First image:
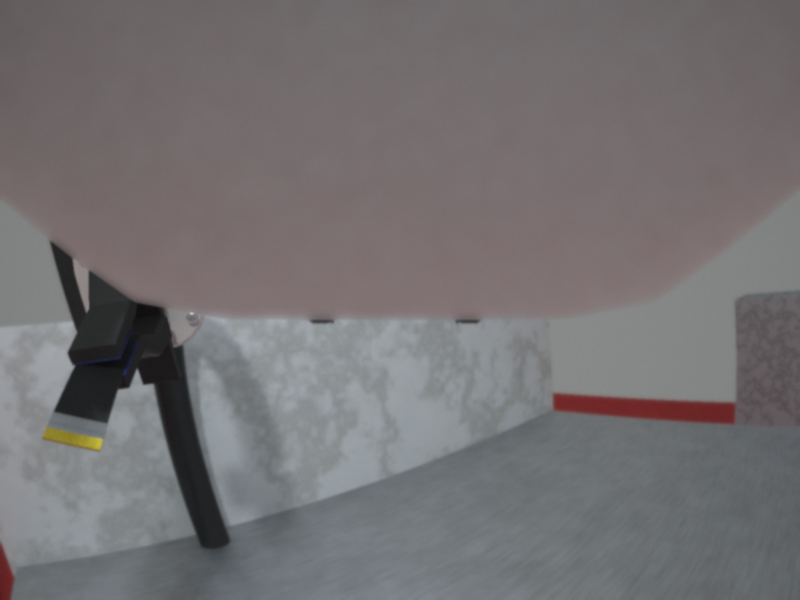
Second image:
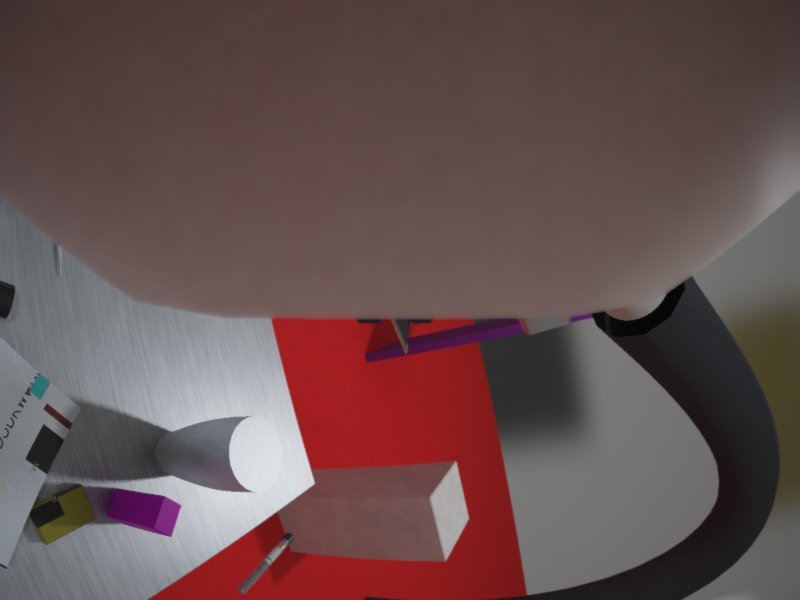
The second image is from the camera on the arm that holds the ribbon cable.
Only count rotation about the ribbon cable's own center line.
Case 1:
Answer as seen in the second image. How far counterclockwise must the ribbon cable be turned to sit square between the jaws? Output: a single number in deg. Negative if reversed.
-22
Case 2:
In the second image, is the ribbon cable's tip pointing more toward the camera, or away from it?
away
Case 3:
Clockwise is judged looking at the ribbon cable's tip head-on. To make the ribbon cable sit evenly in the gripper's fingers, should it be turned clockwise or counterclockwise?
counterclockwise
